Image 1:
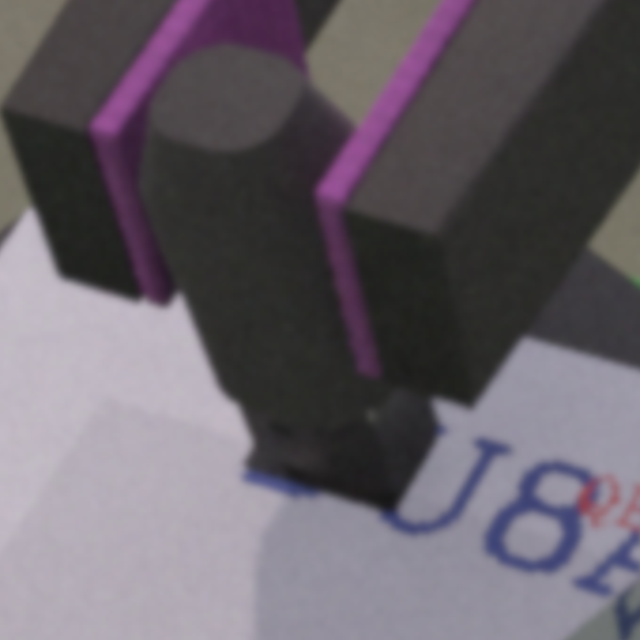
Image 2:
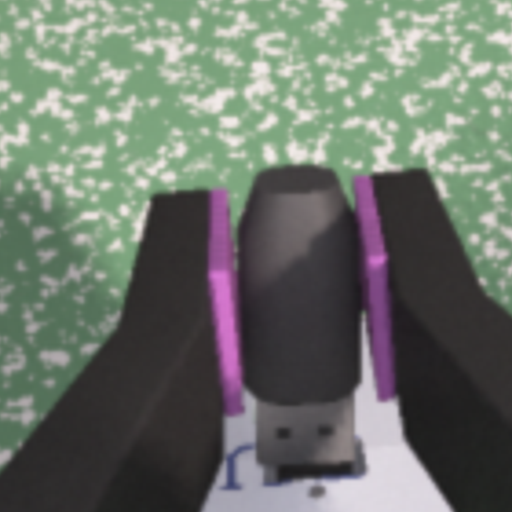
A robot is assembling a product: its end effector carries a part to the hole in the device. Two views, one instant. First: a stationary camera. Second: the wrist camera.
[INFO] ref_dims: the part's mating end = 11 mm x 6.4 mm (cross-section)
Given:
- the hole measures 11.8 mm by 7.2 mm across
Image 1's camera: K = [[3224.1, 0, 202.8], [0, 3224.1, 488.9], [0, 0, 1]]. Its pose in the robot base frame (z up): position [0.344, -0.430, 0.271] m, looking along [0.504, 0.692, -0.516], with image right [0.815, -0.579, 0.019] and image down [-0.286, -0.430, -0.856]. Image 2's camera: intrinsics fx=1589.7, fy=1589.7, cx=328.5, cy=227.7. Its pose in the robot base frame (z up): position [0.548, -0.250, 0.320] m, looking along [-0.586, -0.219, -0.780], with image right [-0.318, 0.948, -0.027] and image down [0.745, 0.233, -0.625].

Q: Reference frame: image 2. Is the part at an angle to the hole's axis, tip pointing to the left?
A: yes
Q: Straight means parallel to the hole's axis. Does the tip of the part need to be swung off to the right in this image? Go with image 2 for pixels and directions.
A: Yes.
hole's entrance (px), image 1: x=340, y=450
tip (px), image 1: x=348, y=440
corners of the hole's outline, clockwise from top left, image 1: x=288, y=386, x=442, y=433, x=394, y=516, x=239, y=467
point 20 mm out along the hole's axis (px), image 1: x=285, y=258
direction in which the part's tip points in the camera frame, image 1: [0.25, 0.59, 0.77]
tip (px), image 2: x=304, y=449
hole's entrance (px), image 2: x=313, y=460
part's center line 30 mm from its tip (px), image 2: x=297, y=209
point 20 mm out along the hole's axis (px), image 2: x=301, y=307
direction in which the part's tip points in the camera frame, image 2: [0.02, 0.91, 0.42]
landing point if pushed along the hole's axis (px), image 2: x=305, y=461
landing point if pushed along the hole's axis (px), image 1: x=352, y=454
